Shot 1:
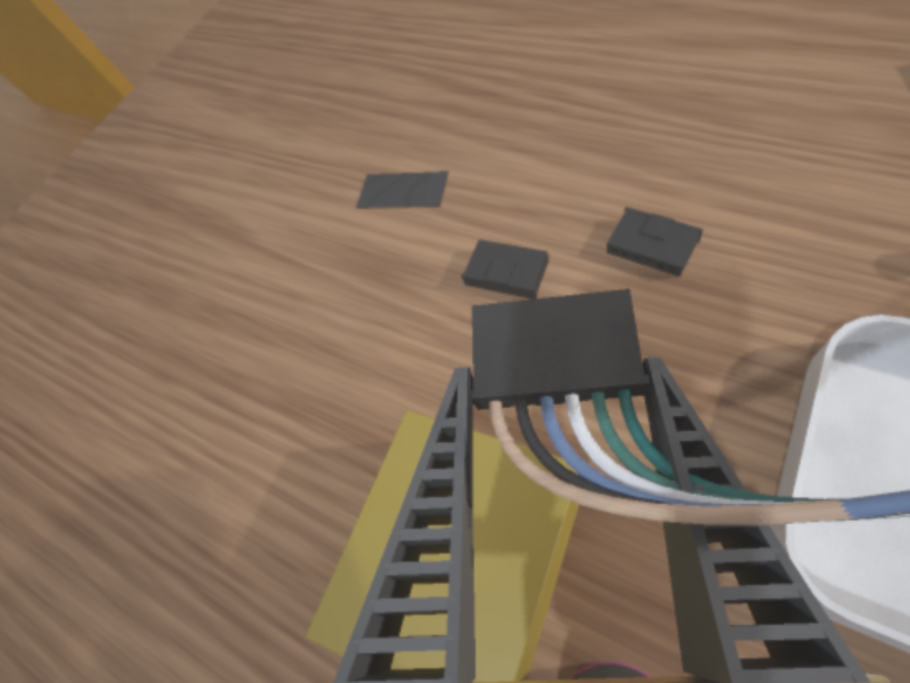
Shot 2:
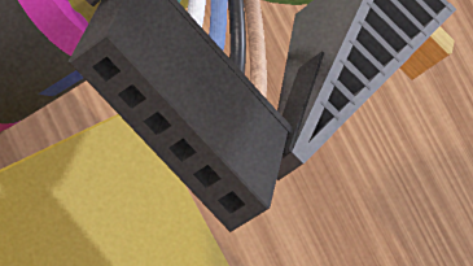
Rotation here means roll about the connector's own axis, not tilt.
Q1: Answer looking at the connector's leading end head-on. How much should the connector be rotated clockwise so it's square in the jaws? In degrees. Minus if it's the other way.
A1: -4.8
